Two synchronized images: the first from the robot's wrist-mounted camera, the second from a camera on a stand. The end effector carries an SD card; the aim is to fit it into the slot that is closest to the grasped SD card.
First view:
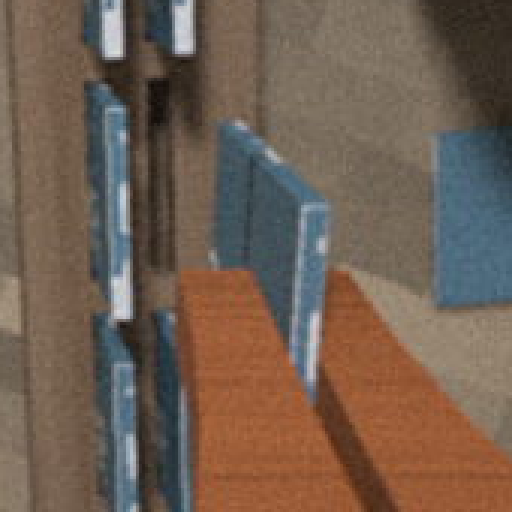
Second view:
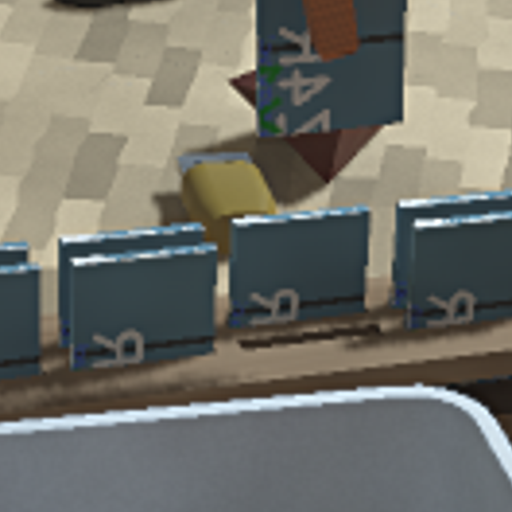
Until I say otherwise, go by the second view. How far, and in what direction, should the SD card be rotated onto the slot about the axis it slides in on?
4 degrees counterclockwise

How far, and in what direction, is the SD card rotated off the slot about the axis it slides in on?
4 degrees clockwise

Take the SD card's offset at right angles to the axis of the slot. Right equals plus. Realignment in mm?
-1.2 mm

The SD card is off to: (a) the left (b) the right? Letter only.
b

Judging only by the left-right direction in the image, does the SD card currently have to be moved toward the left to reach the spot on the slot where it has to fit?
Yes
